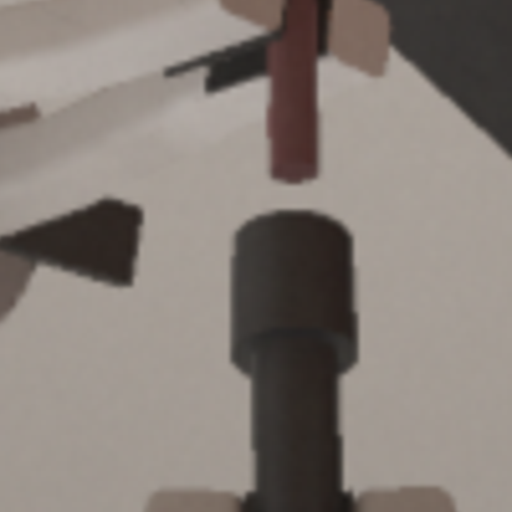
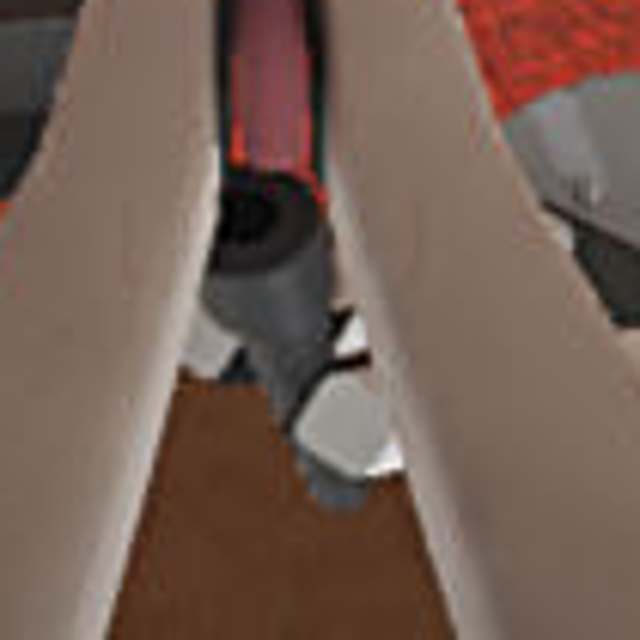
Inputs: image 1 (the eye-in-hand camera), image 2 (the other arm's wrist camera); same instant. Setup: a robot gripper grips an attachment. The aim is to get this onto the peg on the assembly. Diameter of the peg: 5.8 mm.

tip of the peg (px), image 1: (293, 172)
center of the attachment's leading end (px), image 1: (292, 241)
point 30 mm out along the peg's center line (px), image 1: (297, 432)
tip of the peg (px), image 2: (273, 148)
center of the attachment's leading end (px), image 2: (245, 217)
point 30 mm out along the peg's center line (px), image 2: (278, 321)
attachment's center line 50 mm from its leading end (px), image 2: (312, 407)
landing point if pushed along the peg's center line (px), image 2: (243, 175)
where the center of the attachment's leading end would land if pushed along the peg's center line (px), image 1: (291, 188)
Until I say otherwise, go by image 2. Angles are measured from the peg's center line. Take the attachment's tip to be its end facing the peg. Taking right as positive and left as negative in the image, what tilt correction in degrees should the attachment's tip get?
7°
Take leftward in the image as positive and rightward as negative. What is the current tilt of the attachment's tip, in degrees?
7°
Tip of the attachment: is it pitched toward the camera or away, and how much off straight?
Toward, 8°
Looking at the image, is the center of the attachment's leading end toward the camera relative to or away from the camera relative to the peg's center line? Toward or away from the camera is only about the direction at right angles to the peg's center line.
toward
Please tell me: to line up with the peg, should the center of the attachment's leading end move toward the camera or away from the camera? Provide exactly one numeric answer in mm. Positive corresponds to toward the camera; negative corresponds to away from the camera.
-3.2
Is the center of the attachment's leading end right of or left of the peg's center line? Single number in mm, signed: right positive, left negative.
-2.7
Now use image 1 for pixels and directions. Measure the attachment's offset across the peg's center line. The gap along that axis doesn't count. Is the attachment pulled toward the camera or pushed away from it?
pushed
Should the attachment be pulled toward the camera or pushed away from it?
pulled
